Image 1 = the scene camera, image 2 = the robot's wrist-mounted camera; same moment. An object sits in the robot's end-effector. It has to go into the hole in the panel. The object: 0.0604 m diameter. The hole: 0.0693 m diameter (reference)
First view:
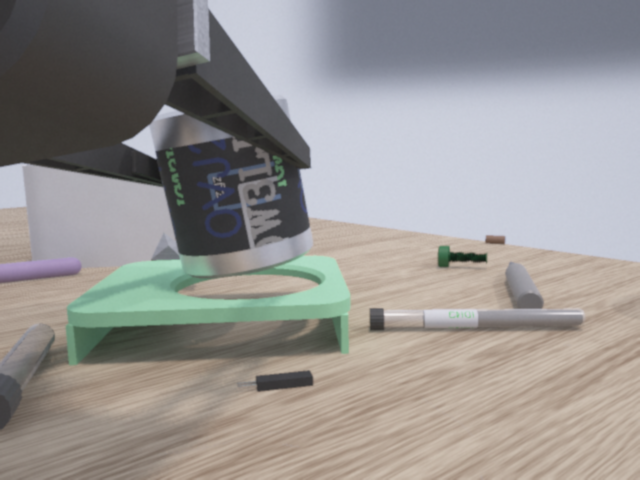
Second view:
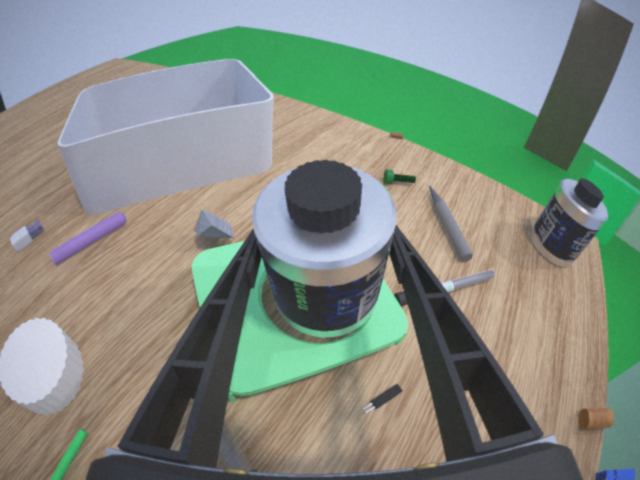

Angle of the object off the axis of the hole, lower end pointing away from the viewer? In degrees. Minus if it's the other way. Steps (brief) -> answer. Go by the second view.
If it were straight, the object would be seen about 35° from end-on
It's seen about 30° from end-on
Its top leans 35 - 30 = 5° toward the viewer, so its lower end points away from the viewer
Answer: 5
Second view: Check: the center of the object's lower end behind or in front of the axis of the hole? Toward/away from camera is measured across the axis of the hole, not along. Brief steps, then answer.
The second view: lower end at (326, 290), hole at (317, 290)
The first view: lower end at (249, 259), hole at (249, 279)
Let g be the gap along the axis, d the offset away from the second view's camera, and s the offset to the right in the second view
s ≈ 5.2 mm
In the second view it looks 1.3 mm out along the axis: 0.57 g + 0.82 d - 0.02 s = 1.3
In the first view it looks 9.1 mm out along the axis: 0.97 g + 0.18 d - 0.13 s = 9.1
Solving: g = 11.2 mm, d = -6.1 mm
Answer: In front
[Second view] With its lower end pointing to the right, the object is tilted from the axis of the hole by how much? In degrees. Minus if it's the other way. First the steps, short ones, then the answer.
Lower end at (326, 290)
50 mm back along its center line: (324, 235)
If it were straight, that would be at (338, 228)
The difference has a component of 12.7 px to the left
At about 2.18 px/mm, that's 12.7 / 2.18 = 5.8 mm
Its top leans asin(5.8 / 50) = 7° that way, so its lower end points to the right
Answer: 7
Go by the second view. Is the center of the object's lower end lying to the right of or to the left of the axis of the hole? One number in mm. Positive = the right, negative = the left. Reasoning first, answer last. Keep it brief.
Lower end at (326, 290), hole at (317, 290)
Gap along the axis ≈ 11.2 mm
Pushed straight in, it lands at (324, 300)
Its miss has a component of 8.6 px to the right
Scale that way ≈ 1.64 px/mm
Offset = 8.6 / 1.64 = 5.2 mm
Answer: 5.2
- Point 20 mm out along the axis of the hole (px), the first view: (247, 237)
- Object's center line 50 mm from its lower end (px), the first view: (227, 151)
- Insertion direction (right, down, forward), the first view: [0.02, 0.99, 0.16]
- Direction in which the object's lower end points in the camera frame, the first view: [0.17, 0.96, 0.20]
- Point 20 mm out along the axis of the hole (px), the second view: (320, 271)
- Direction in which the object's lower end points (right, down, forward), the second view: [0.02, 0.62, 0.78]
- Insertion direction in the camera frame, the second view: [-0.11, 0.68, 0.72]
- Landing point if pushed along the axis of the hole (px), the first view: (250, 283)
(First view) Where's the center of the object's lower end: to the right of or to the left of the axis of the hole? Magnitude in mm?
Right, 0.6 mm
